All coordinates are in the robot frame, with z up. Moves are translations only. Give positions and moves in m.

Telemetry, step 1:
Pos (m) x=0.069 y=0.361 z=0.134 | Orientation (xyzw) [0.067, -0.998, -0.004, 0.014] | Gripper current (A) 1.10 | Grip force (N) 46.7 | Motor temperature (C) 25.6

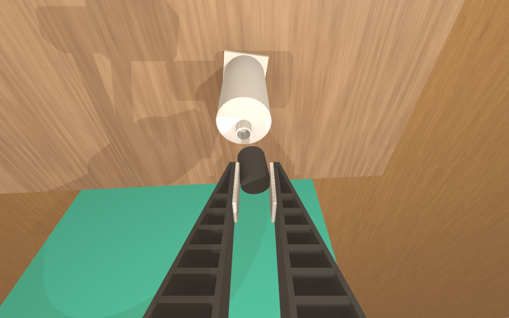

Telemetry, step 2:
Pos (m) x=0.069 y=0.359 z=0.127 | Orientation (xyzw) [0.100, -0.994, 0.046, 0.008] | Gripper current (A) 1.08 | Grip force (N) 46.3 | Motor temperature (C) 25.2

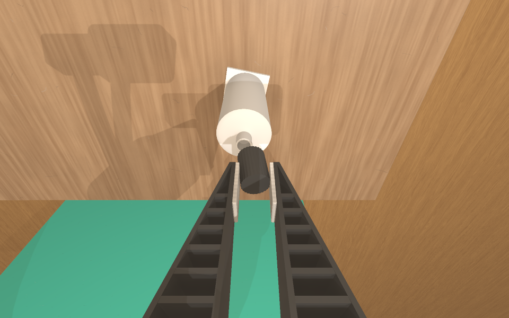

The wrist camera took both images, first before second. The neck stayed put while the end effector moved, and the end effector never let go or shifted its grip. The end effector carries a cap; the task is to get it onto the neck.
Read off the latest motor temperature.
25.2 C

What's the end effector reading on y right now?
0.359 m

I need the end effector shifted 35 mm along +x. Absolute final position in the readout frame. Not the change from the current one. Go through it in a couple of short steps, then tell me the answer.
Now at x=0.069 y=0.359 z=0.127
Move by x=0.035 y=0.000 z=0.000
x: 0.069 + 0.035 = 0.104
y: 0.359 + 0.000 = 0.359
z: 0.127 + 0.000 = 0.127
=> x=0.104 y=0.359 z=0.127
